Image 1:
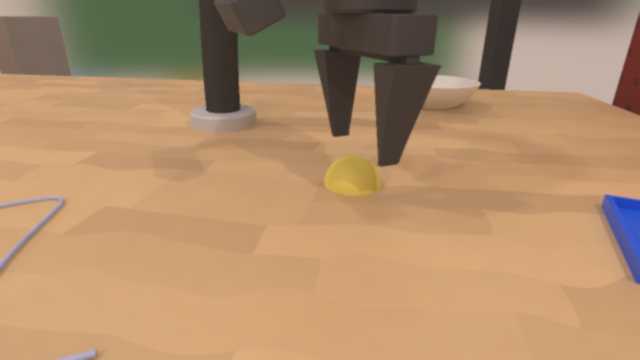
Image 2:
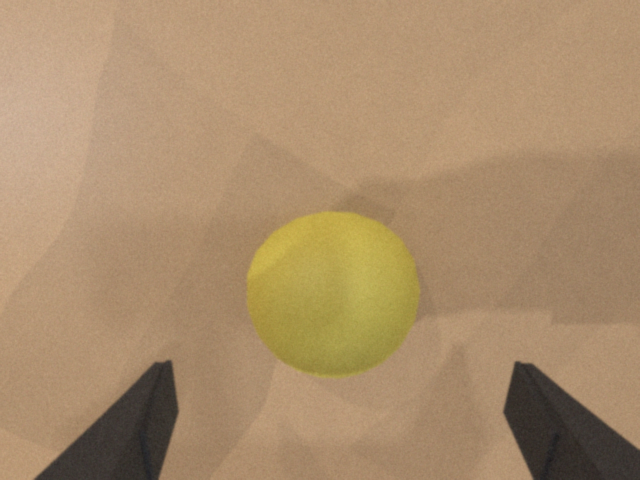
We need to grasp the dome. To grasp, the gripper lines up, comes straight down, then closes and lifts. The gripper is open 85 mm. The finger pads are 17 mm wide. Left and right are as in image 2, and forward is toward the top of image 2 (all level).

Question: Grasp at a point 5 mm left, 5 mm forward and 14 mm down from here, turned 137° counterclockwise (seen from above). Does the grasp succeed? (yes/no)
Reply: no
